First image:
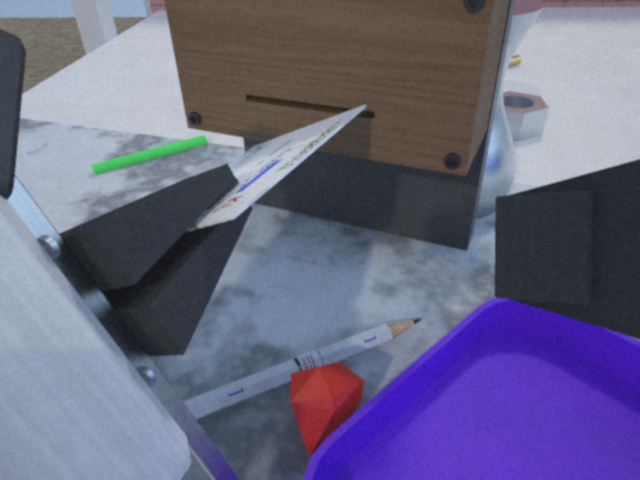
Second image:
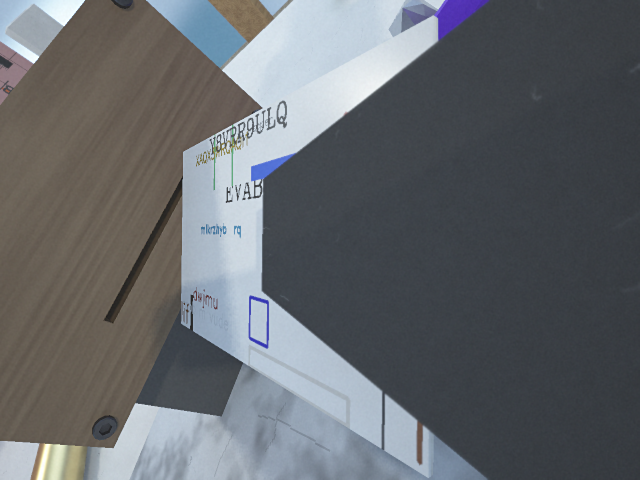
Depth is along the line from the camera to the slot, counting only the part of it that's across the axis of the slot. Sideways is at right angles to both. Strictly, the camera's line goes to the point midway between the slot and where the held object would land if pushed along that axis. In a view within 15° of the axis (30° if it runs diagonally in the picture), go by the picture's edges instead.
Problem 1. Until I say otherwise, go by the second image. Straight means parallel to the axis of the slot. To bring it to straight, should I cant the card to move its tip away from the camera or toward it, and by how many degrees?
Tip toward the camera, 2.7°

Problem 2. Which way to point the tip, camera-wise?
Toward the camera.

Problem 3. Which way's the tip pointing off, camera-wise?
Away from the camera.

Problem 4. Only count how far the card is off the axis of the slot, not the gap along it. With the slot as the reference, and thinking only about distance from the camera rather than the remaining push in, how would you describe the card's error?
Further from the camera than the target

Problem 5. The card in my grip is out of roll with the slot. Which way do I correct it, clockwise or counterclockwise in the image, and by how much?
Clockwise, by 26.5°.
